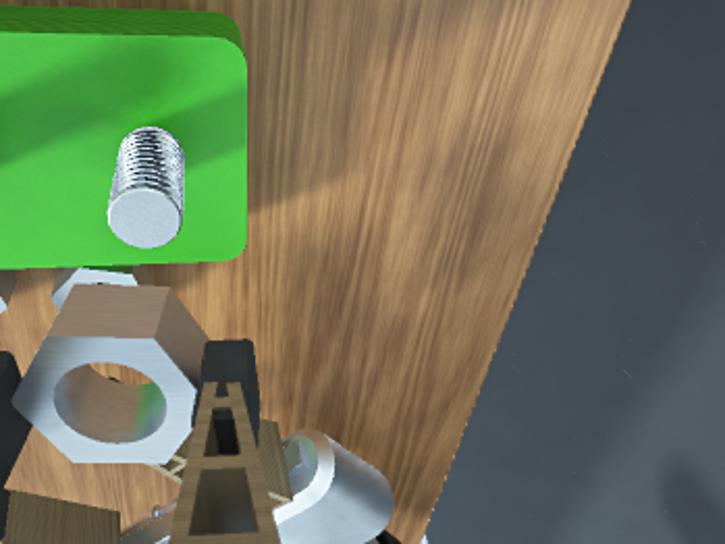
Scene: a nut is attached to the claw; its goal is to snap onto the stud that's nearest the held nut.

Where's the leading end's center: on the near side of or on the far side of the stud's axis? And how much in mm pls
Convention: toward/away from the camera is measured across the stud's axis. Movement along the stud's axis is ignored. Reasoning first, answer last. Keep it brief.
Leading end at [130, 347], stud at [145, 220]
Gap along the axis ≈ 46.2 mm
Pushed straight on, it lands at [143, 225]
Its miss has a component of 5.7 px to the far side
Scale that way ≈ 3.11 px/mm
Offset = 5.7 / 3.11 = 1.8 mm
Answer: far side, 1.8 mm
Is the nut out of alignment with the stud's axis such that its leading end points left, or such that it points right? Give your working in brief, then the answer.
Leading end at [130, 347]
10 mm back along its center line: [119, 379]
If it were straight, that would be at [126, 383]
The difference has a component of 7.4 px left
At about 5.27 px/mm, that's 7.4 / 5.27 = 1.4 mm
Its rear end leans asin(1.4 / 10) = 8° that way, so its leading end points right
Answer: right
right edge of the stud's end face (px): [179, 224]
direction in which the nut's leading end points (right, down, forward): [-0.04, -0.53, 0.84]
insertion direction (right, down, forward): [-0.15, -0.62, 0.77]
